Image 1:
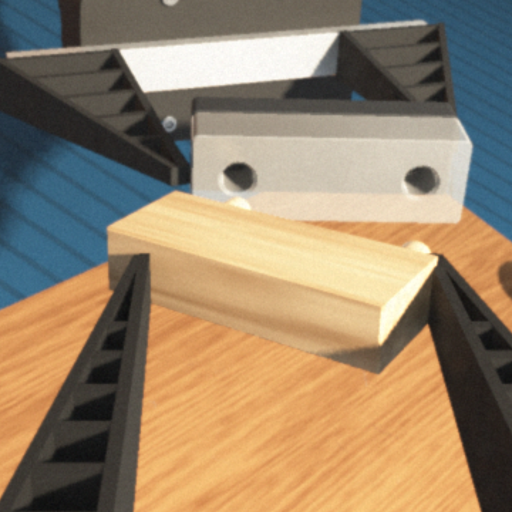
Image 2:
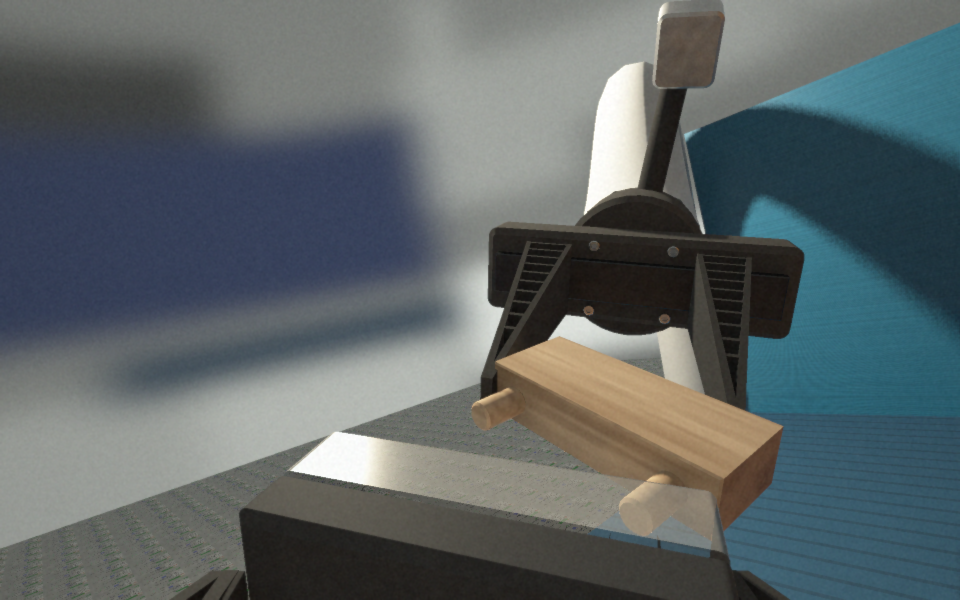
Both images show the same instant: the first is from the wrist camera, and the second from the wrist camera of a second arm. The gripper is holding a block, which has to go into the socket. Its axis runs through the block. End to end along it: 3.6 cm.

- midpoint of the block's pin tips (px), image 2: (544, 460)

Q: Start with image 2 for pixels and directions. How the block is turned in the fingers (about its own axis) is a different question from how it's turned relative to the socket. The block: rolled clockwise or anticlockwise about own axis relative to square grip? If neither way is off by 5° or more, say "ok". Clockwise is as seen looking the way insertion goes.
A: ok

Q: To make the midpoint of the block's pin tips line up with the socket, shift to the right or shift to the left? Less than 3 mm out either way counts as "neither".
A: left
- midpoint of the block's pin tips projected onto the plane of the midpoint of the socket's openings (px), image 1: (314, 186)
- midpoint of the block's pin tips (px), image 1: (324, 232)
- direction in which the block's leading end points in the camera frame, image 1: [0.53, -0.33, 0.78]

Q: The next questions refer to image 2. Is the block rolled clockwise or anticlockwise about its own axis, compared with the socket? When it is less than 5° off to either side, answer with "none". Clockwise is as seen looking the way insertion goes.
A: none

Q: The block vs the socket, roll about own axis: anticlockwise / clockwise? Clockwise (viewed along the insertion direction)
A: anticlockwise
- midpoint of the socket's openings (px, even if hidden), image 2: (502, 514)
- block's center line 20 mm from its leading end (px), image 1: (277, 265)
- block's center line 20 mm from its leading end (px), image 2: (607, 423)

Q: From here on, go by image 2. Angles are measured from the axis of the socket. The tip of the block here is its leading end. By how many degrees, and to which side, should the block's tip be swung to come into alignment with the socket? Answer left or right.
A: 31 degrees, right

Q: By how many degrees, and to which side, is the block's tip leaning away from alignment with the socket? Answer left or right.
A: 31 degrees, left
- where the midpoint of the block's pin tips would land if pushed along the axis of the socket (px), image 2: (522, 526)
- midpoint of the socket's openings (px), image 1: (329, 181)

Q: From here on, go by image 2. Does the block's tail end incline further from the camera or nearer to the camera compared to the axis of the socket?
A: nearer

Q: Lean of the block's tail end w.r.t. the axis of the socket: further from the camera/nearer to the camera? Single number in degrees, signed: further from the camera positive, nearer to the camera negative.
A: -16
